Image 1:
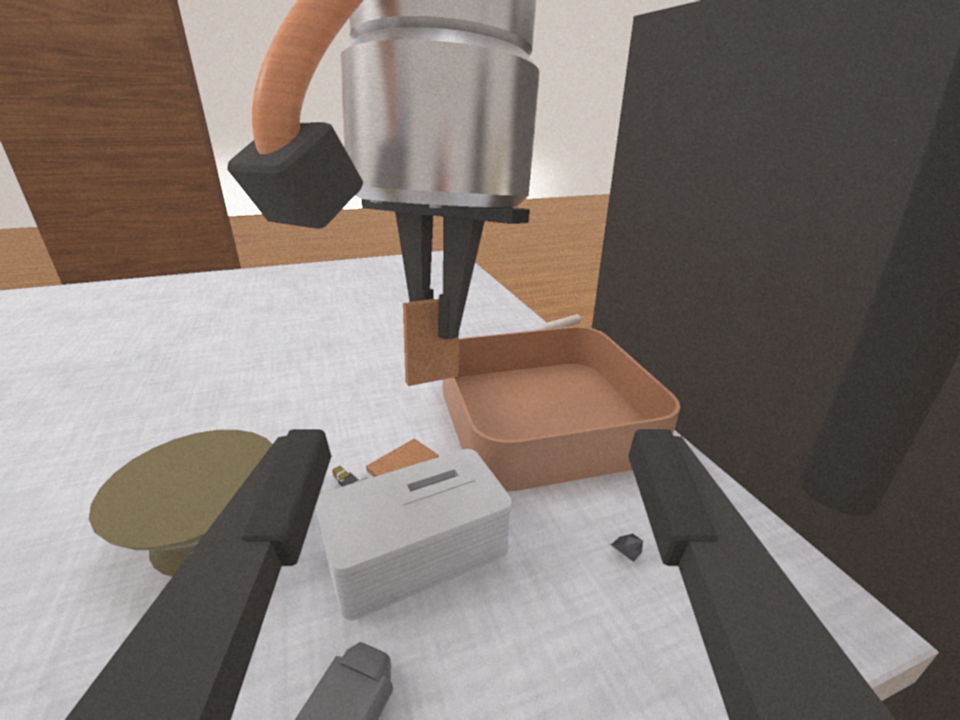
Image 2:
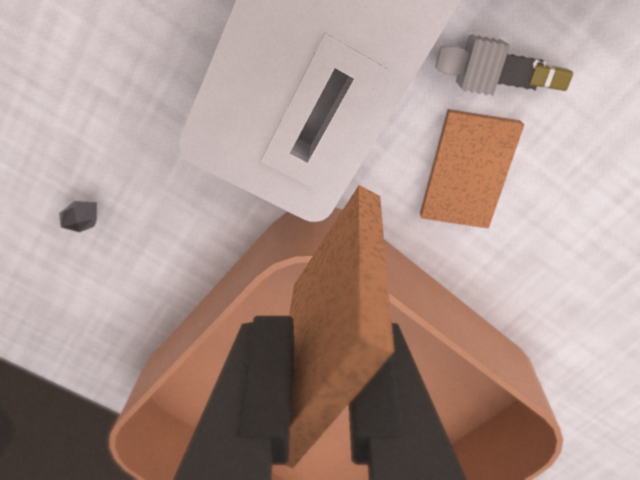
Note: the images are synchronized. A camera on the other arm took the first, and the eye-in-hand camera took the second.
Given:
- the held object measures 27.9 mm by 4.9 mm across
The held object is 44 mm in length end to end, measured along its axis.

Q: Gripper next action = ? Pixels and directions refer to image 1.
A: Tilt the held object's tail end 2° to the left, pivoting on its tip. Shift the held object 1.9 mm to the left and 10.9 mm nearer to the camera. Then push it straight in.

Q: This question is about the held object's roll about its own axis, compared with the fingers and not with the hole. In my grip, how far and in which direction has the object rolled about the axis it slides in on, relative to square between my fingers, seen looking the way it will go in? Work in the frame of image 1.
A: 28° clockwise

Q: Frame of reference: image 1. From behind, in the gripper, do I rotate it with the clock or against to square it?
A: against
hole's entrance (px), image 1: [433, 480]
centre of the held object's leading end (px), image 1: [432, 379]
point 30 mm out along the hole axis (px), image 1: [431, 437]
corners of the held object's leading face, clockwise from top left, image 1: [405, 382], [454, 372], [458, 376], [408, 386]
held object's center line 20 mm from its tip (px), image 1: [431, 345]
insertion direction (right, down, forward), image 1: [-0.01, 0.88, 0.48]
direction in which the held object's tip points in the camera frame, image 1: [-0.04, 0.89, 0.45]
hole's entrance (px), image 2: [320, 117]
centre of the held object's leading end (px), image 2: [334, 242]
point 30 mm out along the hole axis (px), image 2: [314, 150]
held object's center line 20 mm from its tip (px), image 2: [330, 301]
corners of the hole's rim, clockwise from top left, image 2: [334, 67], [354, 78], [307, 163], [289, 153]
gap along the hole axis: 59.8 mm
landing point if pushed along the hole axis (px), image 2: [339, 147]
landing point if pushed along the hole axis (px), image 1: [435, 466]

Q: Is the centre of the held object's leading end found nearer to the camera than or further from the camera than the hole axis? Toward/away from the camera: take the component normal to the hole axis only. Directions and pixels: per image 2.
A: further

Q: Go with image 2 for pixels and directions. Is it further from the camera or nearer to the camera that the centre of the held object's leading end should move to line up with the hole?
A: nearer
